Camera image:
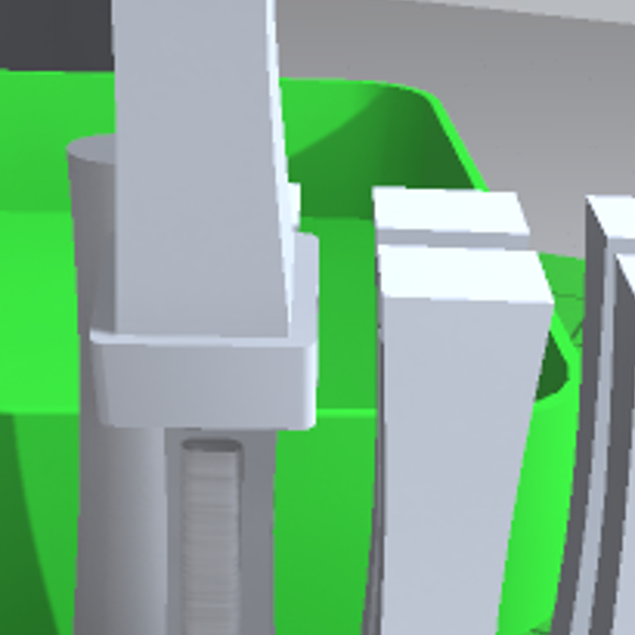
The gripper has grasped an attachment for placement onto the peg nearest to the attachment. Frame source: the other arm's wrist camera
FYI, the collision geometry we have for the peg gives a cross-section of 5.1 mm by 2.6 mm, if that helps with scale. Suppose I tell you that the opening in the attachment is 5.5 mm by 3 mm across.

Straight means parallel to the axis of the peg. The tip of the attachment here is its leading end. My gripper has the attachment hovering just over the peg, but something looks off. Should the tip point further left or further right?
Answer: Further left.
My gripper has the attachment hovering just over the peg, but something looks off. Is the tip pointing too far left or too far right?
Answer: Too far right.
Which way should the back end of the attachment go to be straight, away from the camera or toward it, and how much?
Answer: Away from the camera, 18 degrees.
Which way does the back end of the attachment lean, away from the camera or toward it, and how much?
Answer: Toward the camera, 18 degrees.
